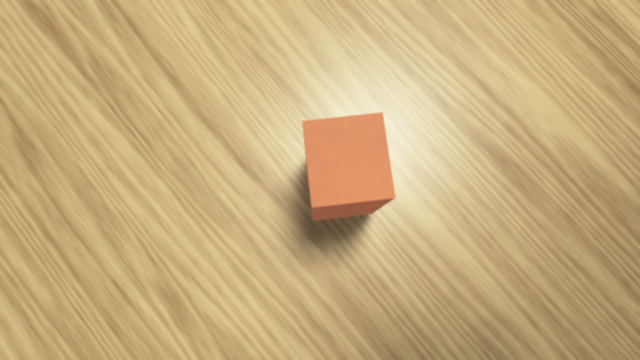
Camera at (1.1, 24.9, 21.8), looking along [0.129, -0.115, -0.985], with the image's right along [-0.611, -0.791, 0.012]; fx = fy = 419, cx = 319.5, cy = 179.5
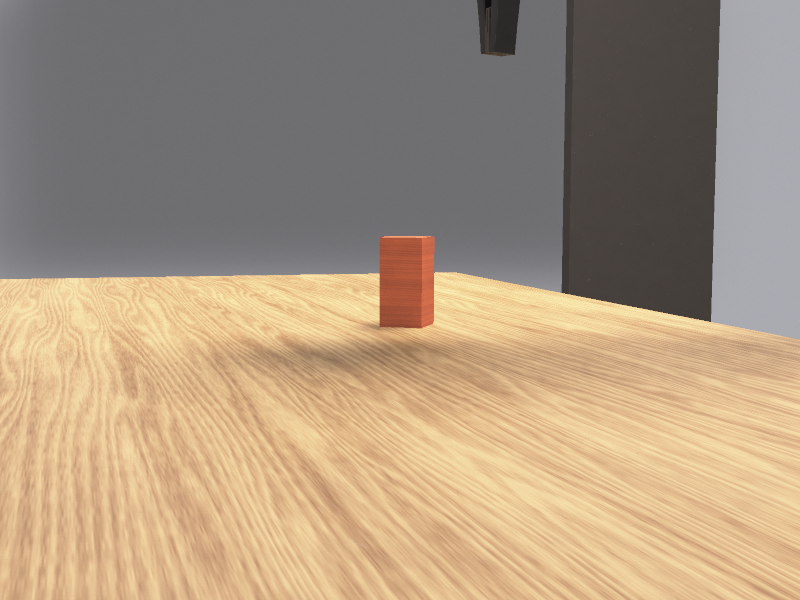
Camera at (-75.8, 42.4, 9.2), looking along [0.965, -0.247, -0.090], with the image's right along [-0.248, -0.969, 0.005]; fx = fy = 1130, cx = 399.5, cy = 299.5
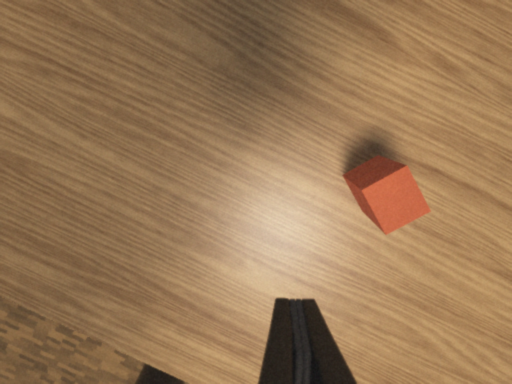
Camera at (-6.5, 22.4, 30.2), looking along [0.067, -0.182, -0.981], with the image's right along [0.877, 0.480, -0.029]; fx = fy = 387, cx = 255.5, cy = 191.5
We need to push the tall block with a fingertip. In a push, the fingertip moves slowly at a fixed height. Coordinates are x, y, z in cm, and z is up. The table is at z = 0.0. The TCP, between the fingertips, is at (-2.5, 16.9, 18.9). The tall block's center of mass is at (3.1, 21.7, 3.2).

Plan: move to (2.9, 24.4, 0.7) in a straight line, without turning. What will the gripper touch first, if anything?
The tall block
